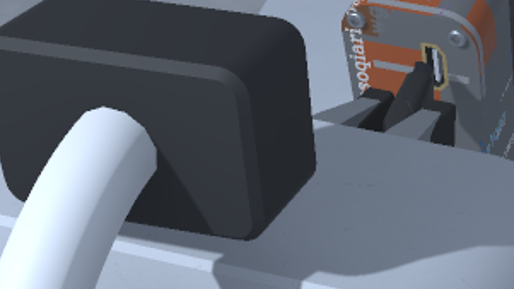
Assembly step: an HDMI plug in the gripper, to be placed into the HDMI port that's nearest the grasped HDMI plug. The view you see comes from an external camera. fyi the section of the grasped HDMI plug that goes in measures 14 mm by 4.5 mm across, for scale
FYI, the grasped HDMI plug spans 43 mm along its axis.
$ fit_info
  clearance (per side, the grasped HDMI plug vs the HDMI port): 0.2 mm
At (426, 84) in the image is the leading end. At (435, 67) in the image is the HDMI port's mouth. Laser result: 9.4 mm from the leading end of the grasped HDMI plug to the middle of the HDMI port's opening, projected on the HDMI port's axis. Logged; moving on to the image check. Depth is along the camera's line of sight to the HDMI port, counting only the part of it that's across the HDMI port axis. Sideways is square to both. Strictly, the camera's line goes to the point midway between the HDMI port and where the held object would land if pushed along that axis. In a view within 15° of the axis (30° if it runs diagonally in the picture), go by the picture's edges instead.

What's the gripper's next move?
Tilt the HDMI plug's rear end 18.2 deg away from the camera, pivoting on its leading end. Move the HDMI plug 1.6 mm away from the camera. Then guide it straight in.
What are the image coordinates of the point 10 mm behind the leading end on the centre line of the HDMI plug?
(418, 100)
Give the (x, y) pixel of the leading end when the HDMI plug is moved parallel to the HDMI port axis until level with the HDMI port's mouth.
(437, 64)
